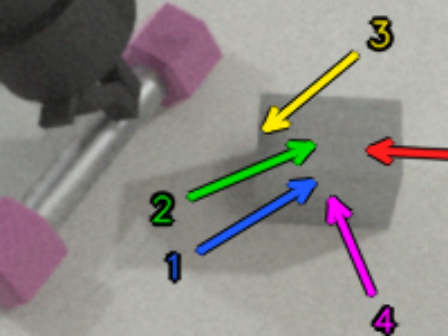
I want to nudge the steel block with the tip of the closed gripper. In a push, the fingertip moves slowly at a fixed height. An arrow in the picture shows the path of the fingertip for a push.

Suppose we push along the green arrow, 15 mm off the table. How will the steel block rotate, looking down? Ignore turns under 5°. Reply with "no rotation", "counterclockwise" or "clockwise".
clockwise

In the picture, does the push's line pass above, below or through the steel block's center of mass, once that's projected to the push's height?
Above it

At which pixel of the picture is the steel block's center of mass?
(325, 162)

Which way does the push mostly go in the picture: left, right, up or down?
right

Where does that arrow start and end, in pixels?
From (191, 196) to (310, 146)
